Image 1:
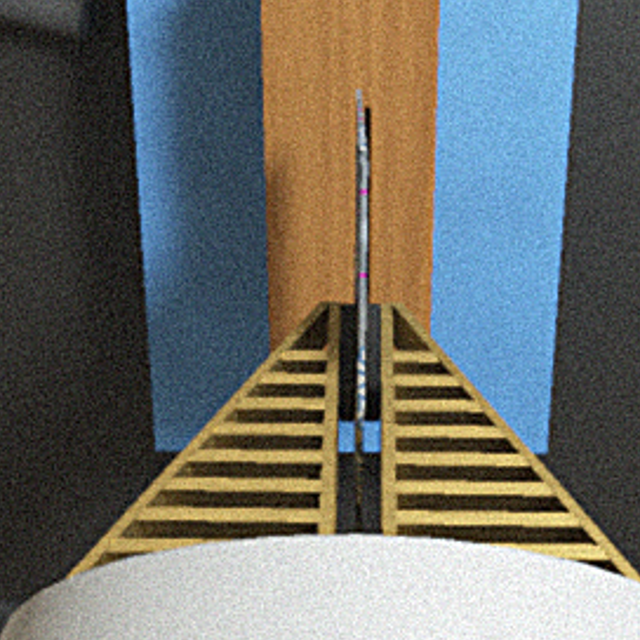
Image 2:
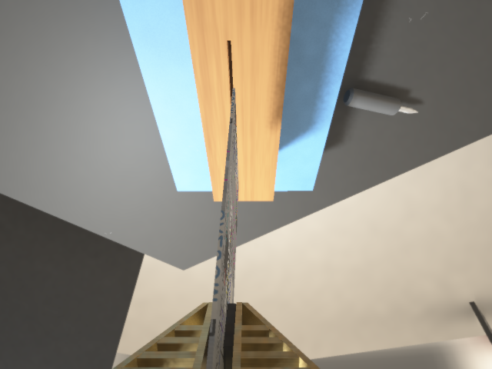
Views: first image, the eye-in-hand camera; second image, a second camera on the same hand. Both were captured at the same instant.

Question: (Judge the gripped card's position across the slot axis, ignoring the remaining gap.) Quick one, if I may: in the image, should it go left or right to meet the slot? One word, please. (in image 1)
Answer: right
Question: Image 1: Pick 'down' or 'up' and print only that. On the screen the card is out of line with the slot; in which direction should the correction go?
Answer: down
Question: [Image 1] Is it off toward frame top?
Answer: Yes
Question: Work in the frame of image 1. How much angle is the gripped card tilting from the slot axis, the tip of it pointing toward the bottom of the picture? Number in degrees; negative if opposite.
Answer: 0
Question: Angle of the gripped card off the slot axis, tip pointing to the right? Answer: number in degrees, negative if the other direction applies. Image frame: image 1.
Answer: -1
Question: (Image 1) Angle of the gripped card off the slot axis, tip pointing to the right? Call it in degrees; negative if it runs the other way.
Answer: -1
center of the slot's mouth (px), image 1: [366, 220]
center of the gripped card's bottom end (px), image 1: [357, 215]
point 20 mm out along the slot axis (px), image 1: [367, 242]
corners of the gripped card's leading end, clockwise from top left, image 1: [356, 96], [360, 96], [357, 327], [353, 327]
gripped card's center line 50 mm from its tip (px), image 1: [358, 286]
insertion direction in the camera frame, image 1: [0.00, -0.29, 0.96]
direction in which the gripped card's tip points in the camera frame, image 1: [-0.01, -0.28, 0.96]
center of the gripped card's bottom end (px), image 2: [236, 145]
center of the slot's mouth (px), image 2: [232, 101]
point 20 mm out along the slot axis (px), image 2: [230, 126]
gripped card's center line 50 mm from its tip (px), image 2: [229, 249]
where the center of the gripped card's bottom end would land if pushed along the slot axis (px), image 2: [237, 114]
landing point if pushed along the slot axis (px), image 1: [357, 191]
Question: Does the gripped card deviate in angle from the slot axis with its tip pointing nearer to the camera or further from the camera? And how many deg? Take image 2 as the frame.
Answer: nearer, 1°
